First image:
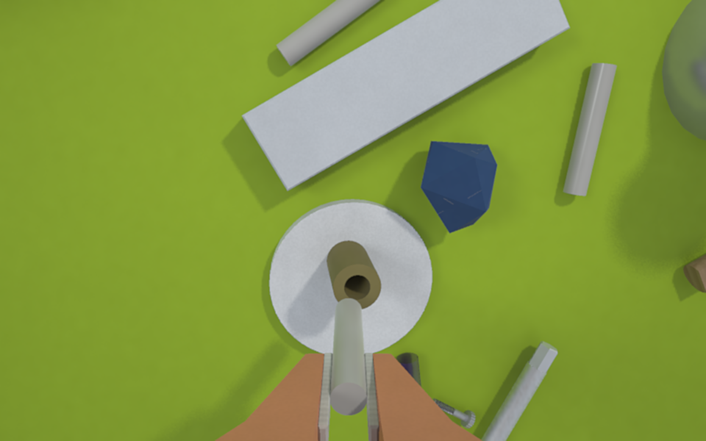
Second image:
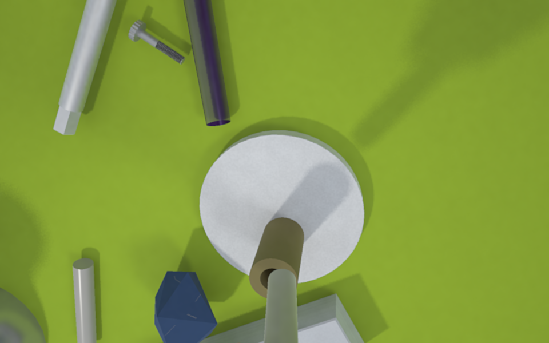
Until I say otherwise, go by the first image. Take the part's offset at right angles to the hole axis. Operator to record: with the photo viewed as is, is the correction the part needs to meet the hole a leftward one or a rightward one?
Rightward
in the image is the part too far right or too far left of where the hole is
too far left
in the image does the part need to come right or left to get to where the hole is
right
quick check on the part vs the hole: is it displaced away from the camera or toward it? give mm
away from the camera, 3.7 mm
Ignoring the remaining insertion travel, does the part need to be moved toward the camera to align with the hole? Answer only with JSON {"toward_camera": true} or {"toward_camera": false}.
{"toward_camera": true}
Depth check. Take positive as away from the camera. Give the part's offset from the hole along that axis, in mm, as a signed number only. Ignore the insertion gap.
+3.7
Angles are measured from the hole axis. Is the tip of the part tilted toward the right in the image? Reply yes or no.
yes
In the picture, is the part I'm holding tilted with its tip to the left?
No
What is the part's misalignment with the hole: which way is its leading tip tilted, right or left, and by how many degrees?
Right, 6 degrees
